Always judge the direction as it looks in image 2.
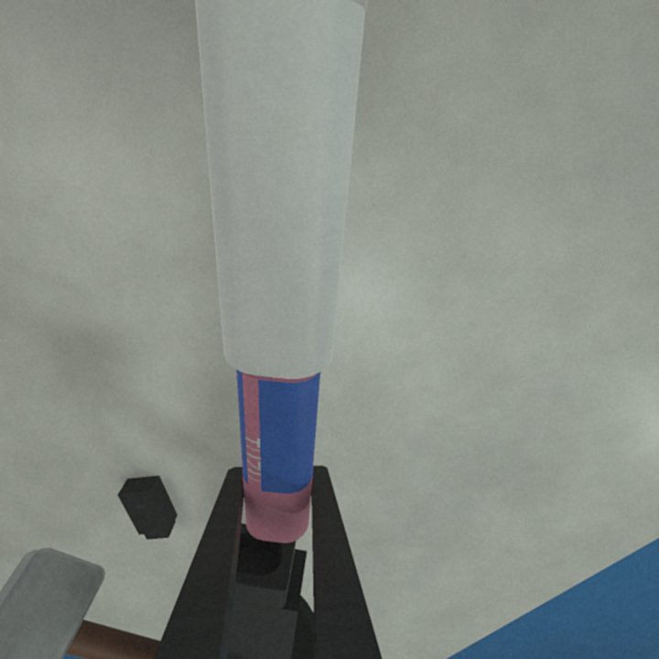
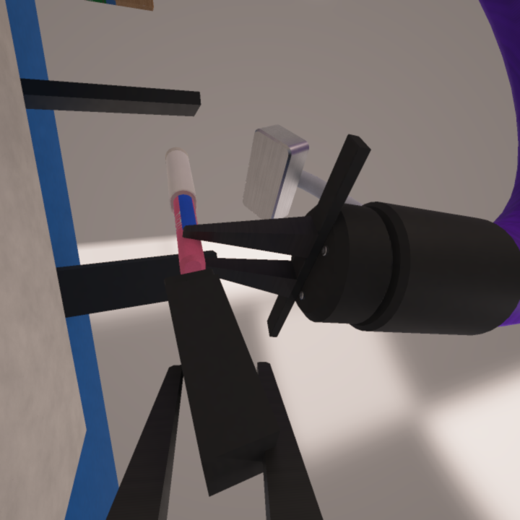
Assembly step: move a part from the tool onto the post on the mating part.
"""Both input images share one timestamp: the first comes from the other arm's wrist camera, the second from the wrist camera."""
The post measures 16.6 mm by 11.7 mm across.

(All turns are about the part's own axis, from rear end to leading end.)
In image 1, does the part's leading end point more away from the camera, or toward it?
Toward
